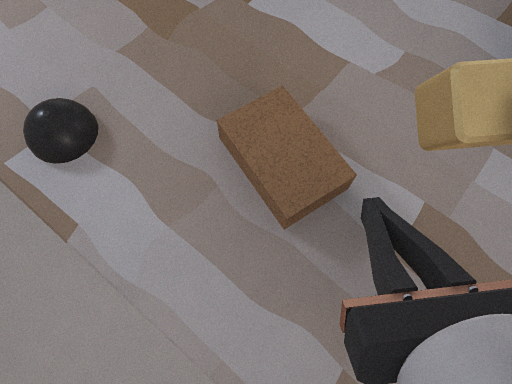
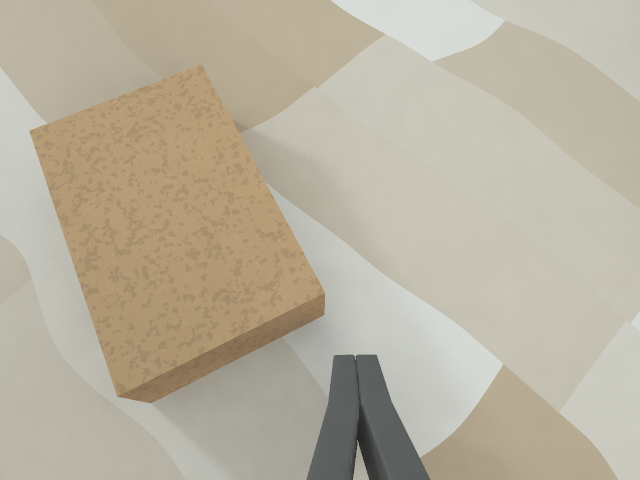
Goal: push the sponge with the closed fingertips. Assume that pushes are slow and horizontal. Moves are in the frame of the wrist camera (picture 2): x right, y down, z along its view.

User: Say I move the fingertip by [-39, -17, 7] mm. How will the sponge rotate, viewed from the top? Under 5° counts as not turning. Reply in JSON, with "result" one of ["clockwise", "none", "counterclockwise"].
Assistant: {"result": "clockwise"}

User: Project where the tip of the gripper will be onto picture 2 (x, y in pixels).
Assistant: [225, 313]

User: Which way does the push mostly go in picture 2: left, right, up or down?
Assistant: left
